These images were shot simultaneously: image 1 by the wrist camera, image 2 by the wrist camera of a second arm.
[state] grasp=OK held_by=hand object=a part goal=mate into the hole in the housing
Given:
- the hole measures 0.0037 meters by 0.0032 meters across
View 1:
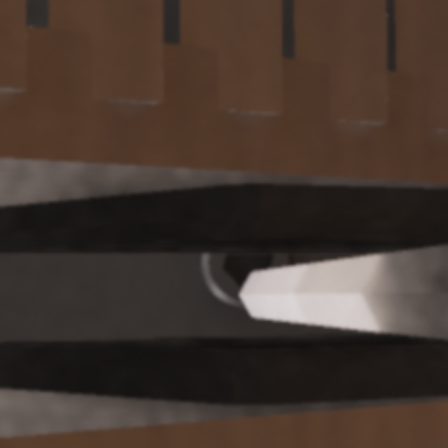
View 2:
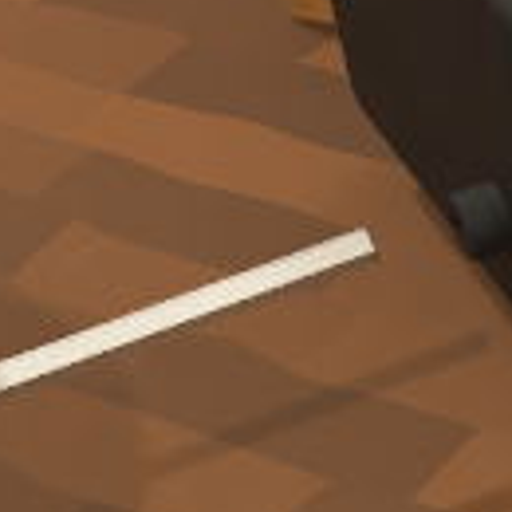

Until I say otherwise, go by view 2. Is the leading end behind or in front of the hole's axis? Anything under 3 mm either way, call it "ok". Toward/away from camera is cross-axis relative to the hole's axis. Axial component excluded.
ok

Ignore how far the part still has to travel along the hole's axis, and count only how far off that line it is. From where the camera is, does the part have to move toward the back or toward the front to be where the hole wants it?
front

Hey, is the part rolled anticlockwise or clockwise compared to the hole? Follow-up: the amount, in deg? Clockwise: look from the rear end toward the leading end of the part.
12.9° clockwise

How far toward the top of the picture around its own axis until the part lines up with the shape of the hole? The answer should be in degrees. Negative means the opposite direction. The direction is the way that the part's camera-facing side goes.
12.9
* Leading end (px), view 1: [264, 294]
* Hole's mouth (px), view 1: [248, 262]
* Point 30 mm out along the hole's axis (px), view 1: [296, 256]
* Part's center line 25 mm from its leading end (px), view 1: [307, 293]
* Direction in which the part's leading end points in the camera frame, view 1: [-0.13, -0.01, 0.99]
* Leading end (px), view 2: [371, 245]
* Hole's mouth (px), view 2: [459, 229]
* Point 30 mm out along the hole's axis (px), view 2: [130, 351]
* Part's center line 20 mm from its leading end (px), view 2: [152, 326]
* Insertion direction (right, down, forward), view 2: [0.87, -0.36, 0.34]
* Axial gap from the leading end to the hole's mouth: 7.4 mm
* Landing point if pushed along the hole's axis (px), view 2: [449, 216]
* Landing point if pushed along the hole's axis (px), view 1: [254, 293]

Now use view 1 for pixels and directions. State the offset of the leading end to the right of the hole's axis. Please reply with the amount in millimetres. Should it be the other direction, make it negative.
0.4
